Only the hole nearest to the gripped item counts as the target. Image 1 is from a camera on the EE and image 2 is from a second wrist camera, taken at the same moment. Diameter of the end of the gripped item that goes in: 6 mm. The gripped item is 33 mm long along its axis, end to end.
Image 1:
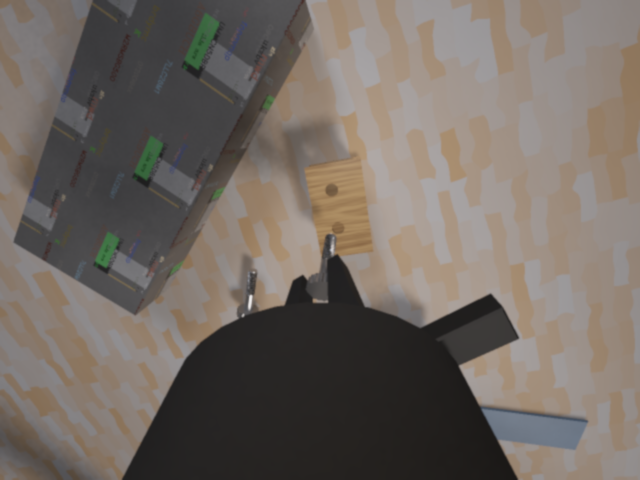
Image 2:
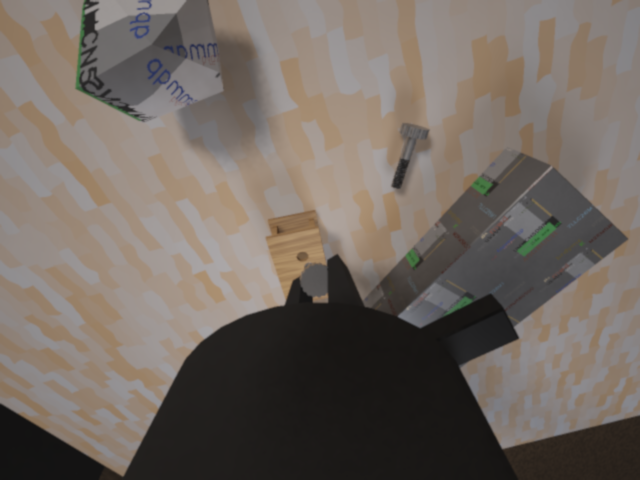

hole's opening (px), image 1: (338, 228)
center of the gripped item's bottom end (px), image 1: (331, 237)
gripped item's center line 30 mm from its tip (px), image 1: (323, 285)
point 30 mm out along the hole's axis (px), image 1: (336, 245)
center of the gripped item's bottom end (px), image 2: (309, 267)
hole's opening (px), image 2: (302, 256)
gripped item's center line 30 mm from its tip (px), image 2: (316, 279)
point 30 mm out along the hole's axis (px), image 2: (305, 292)
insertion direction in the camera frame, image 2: [-0.09, -0.52, 0.85]
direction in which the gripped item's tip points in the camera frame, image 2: [-0.14, -0.07, 0.99]
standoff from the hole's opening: 13 mm
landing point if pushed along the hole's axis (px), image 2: (308, 254)
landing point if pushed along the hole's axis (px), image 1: (332, 230)

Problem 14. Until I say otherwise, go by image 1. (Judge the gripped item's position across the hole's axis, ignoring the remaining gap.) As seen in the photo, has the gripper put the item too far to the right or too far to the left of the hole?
It has put it too far to the left.

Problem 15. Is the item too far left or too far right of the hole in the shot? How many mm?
Left, 3 mm

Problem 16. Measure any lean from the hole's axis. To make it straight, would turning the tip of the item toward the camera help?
No

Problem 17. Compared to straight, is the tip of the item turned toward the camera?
Yes

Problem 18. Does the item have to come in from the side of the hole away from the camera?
Yes

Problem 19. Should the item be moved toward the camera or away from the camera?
toward the camera
